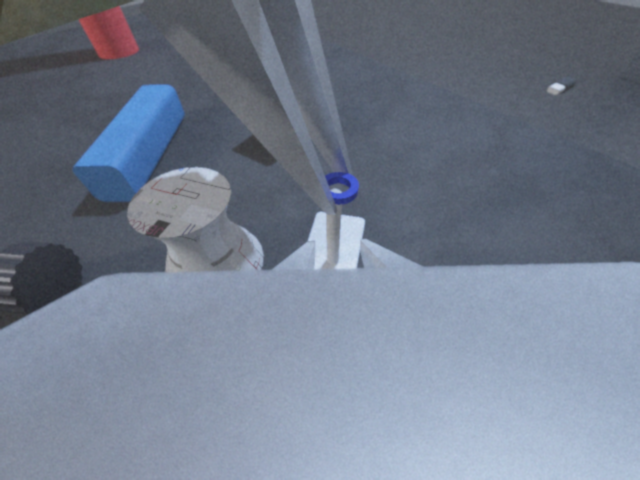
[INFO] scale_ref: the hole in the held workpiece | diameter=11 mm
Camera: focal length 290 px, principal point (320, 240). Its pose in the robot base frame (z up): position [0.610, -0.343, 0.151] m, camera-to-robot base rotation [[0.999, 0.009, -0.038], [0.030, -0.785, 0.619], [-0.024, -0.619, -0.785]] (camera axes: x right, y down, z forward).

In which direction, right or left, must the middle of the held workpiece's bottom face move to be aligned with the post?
left

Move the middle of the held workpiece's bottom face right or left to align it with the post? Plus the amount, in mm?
2.1 mm left

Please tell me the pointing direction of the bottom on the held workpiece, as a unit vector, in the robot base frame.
[0.00, 0.00, -1.00]

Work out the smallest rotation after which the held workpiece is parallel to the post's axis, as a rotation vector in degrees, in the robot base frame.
[0, 0, 0]

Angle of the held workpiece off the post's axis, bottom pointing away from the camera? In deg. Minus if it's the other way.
0.0

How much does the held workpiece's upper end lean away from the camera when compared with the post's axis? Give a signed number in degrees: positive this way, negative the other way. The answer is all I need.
0.0

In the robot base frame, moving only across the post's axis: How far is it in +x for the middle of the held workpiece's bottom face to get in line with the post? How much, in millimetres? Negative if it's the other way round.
-2.1
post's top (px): (334, 191)
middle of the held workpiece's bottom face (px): (338, 191)
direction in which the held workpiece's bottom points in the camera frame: [0.02, 0.62, 0.78]
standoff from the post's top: 0.1 mm
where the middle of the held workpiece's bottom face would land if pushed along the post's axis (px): (338, 191)
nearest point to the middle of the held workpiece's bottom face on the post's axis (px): (334, 191)
